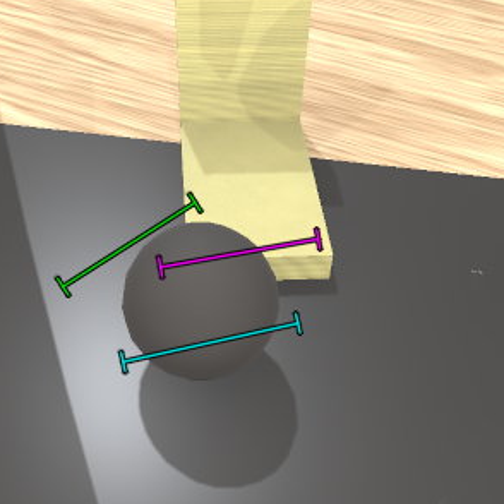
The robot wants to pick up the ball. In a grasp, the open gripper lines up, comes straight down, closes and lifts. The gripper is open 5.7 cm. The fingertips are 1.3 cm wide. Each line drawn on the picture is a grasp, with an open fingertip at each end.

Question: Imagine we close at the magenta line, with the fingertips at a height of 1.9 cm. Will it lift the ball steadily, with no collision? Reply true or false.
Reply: false
